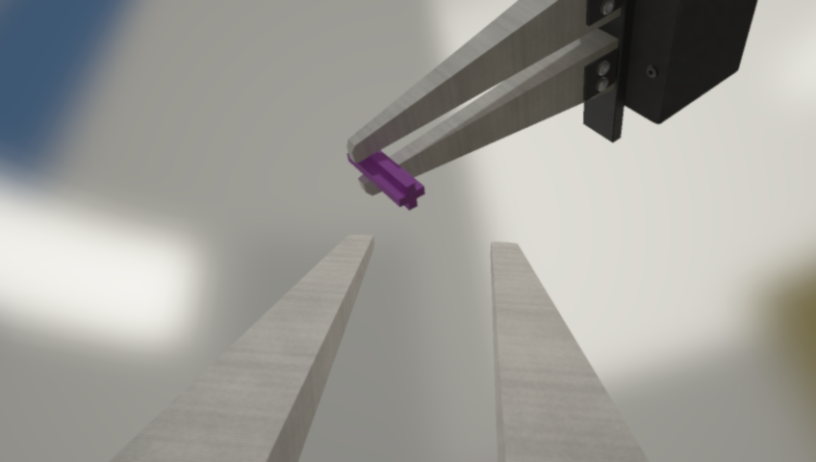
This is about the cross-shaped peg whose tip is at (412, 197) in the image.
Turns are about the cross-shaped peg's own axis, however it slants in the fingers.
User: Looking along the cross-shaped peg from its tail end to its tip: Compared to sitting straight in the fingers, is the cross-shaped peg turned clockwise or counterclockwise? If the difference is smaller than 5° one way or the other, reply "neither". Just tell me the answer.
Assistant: Counterclockwise

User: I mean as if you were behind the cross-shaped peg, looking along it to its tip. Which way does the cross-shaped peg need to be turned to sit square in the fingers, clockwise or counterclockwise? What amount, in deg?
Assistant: Clockwise, 9°

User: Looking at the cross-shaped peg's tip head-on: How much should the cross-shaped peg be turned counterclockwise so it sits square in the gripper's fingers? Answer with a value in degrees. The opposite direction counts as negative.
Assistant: 9
